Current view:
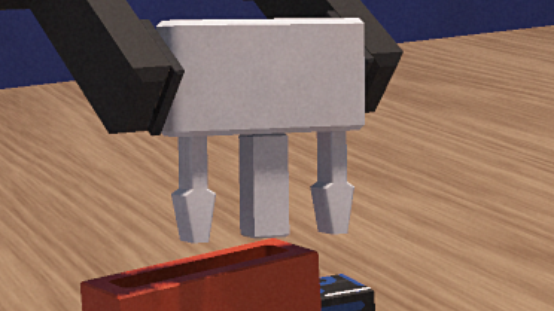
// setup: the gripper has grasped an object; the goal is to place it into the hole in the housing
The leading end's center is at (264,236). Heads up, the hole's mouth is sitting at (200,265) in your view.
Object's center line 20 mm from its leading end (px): (263,128)
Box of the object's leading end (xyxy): [178, 230, 349, 243]
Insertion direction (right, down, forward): [0.08, 0.97, 0.21]
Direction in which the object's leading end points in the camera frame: [0.02, 1.00, 0.07]
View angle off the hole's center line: 75°
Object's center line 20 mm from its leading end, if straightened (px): (258,130)
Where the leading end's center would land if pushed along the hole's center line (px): (266,265)
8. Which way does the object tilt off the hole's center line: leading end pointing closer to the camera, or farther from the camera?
Closer
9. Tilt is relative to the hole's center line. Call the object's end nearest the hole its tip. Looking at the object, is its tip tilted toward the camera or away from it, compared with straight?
toward
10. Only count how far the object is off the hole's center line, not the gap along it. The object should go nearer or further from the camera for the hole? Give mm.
Further, 3 mm.
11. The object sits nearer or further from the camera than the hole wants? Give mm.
Nearer, 3 mm.
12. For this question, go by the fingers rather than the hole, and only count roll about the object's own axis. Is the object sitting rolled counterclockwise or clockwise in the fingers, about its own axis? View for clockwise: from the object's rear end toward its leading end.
Clockwise
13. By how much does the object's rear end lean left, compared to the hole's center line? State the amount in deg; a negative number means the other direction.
-3
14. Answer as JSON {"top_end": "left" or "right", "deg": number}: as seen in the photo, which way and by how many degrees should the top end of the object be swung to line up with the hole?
{"top_end": "left", "deg": 3}
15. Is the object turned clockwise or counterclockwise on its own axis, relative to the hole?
Clockwise
